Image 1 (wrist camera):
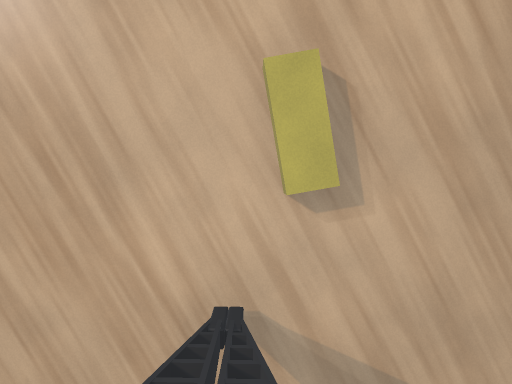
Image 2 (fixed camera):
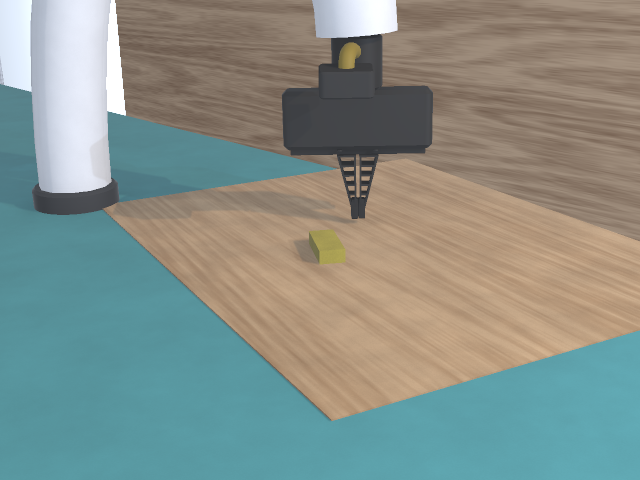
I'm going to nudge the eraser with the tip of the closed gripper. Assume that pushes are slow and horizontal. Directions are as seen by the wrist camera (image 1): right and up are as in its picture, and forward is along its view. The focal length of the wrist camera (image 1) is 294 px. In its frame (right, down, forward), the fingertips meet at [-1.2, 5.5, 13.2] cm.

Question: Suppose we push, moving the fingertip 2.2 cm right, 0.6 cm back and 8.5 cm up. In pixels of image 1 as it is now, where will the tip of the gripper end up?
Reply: [277, 121]

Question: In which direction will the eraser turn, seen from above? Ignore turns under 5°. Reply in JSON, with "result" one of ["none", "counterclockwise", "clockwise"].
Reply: {"result": "none"}
